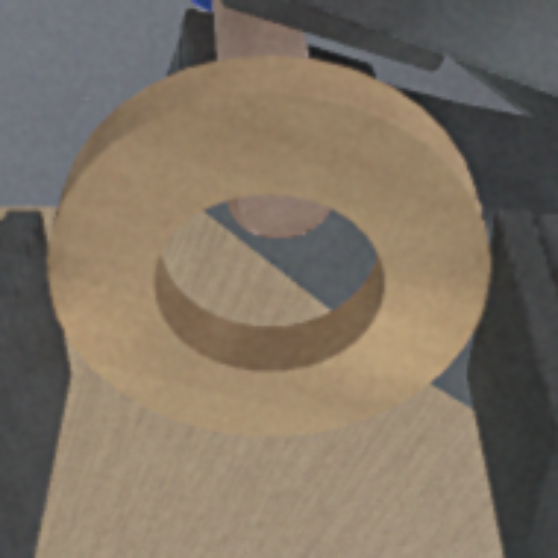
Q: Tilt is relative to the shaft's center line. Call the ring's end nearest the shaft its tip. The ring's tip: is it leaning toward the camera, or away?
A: away
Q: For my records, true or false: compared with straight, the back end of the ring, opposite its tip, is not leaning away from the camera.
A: True
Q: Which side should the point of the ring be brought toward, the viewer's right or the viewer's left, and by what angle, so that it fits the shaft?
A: The viewer's left, 4°
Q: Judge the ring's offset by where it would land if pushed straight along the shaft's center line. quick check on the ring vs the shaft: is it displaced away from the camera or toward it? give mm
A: away from the camera, 0.9 mm
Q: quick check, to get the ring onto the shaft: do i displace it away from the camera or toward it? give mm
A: toward the camera, 0.9 mm
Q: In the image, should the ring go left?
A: No
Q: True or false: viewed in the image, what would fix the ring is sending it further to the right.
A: True
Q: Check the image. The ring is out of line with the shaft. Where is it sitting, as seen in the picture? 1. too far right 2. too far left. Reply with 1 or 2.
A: 2
